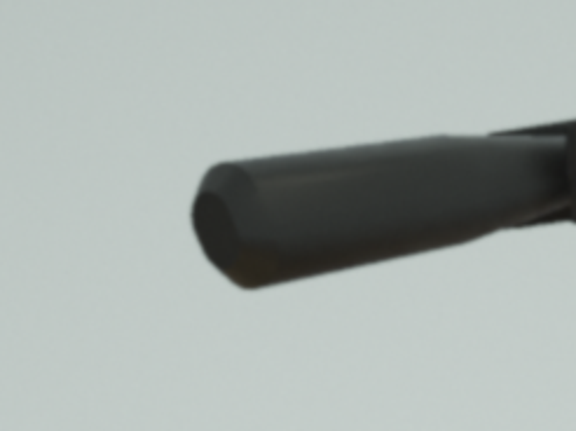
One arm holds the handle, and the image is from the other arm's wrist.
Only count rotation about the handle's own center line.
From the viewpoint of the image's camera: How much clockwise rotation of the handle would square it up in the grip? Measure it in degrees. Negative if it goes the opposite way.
20
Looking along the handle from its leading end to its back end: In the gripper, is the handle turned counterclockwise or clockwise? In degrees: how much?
counterclockwise, 20°
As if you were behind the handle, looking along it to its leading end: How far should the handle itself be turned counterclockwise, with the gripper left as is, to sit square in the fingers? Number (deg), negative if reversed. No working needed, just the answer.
20
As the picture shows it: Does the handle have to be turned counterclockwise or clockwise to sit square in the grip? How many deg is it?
clockwise, 20°
